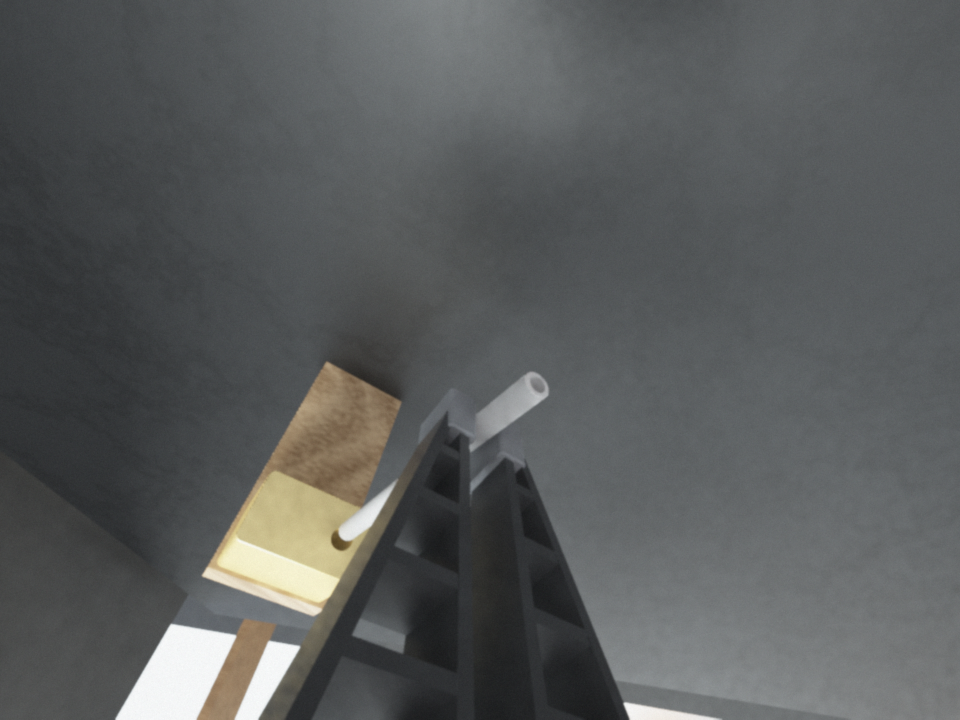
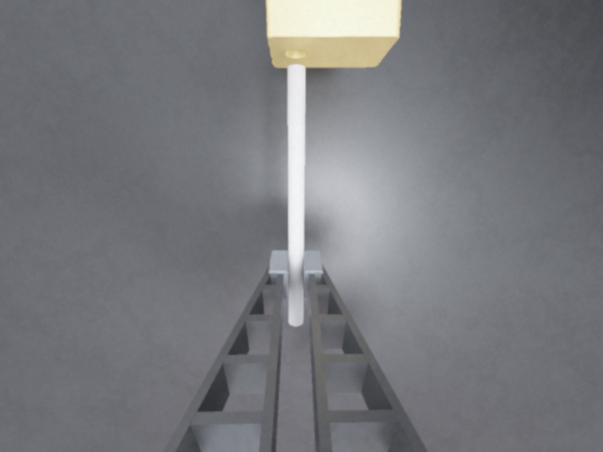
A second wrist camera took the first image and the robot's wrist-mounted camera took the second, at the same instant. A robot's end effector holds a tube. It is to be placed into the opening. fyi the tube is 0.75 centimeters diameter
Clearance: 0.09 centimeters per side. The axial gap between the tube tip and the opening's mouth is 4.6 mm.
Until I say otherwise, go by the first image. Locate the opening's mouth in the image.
x=341, y=539
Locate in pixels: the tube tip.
x=347, y=531
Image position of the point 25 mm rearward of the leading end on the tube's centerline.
x=373, y=511
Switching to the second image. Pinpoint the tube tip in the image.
x=296, y=67
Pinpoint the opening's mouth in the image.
x=296, y=53
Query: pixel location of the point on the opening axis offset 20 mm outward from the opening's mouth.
x=297, y=105
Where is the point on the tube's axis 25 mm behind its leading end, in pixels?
x=296, y=130
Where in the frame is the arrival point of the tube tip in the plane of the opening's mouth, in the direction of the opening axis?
x=296, y=55
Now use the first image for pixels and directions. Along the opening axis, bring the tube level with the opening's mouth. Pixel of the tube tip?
x=343, y=534
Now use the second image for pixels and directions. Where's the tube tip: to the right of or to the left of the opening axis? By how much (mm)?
0 mm
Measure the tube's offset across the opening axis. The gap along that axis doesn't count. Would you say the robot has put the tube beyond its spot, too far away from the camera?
Yes
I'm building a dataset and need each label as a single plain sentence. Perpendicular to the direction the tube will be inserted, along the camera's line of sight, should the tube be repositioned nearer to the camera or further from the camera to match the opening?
It should be repositioned nearer to the camera.
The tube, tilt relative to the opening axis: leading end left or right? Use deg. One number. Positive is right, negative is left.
1
